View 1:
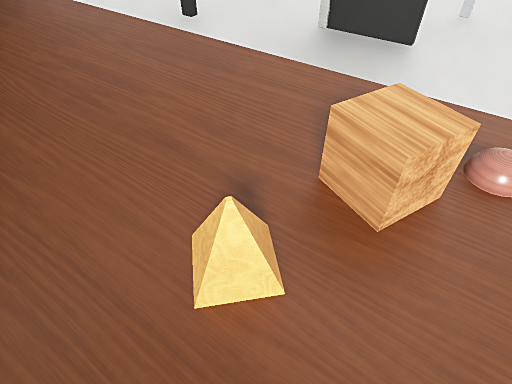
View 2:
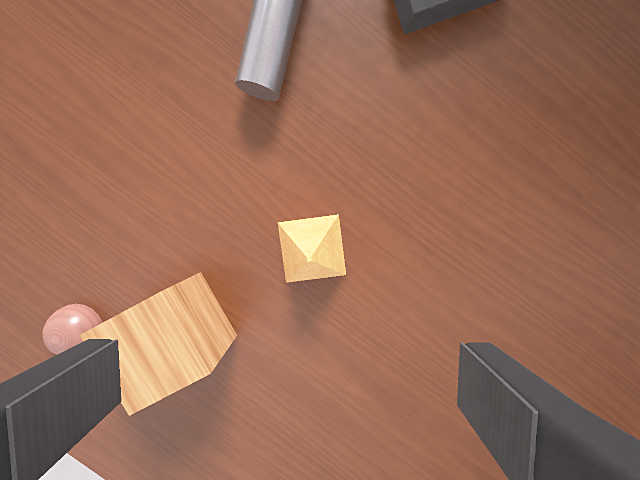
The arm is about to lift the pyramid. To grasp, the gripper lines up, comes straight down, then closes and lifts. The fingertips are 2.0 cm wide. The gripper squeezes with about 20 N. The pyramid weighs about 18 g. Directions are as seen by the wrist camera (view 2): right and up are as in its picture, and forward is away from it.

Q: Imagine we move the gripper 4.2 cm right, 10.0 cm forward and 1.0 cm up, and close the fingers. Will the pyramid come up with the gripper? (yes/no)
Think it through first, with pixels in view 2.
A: Open fingertips: [290, 286] and [453, 288]
Their height above the table: 2.2 cm
Way in: clear.
The fingers overlap it by 0.3 cm from their tips.
They only catch its edge, so the first finger pushes it aside.
Answer: no

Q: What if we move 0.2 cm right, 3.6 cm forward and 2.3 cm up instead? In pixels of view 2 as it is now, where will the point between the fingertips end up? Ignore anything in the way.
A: [301, 281]

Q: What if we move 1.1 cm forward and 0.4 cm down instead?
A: [291, 369]
